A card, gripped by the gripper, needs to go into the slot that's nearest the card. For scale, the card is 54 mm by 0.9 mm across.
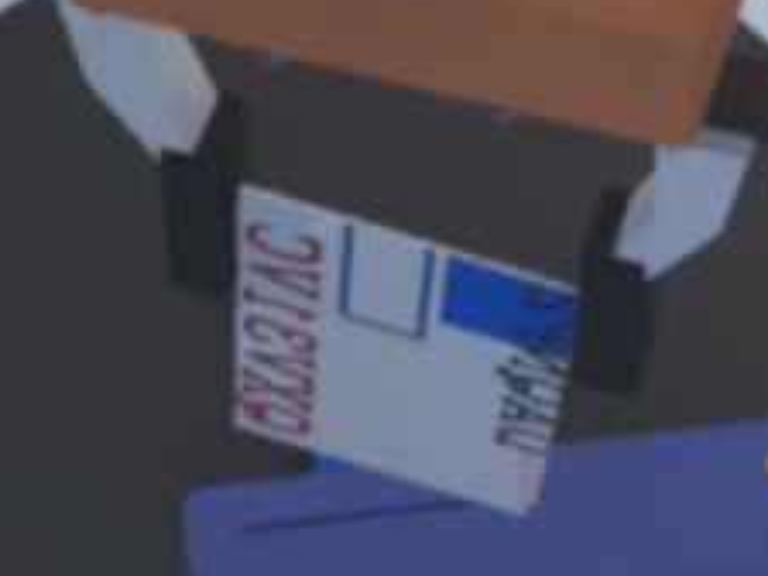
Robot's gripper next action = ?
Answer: Tilt the card's top 3° to the left and 13° away from the viewer, pivoting on its tip. Twist it 26° anticlockwise, as seen from its top. Shift the card 1 mm to the right and 2 mm toward the viewer. Then slide it straight in.

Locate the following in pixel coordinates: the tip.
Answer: (384, 470)

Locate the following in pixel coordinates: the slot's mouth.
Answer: (392, 511)

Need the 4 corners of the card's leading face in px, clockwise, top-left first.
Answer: (244, 423), (525, 512), (524, 516), (243, 428)

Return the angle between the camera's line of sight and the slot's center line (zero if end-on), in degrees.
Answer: 36°

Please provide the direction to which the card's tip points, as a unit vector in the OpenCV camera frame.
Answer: [-0.08, 0.30, 0.95]

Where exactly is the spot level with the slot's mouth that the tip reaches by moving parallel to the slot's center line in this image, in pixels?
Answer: (384, 503)
